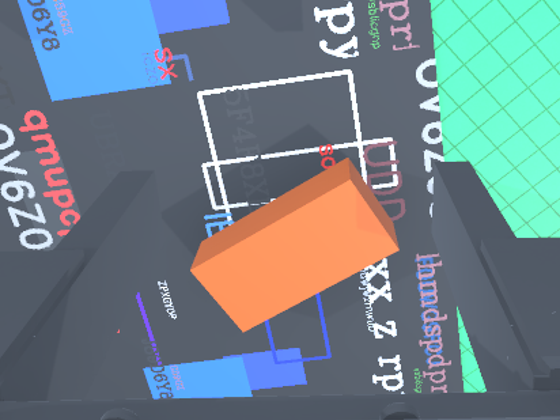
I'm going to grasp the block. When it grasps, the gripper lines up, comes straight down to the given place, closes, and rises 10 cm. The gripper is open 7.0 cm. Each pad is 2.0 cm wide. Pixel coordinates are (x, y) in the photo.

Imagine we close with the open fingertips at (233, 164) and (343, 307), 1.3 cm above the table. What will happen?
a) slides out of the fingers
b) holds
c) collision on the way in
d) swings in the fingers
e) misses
b
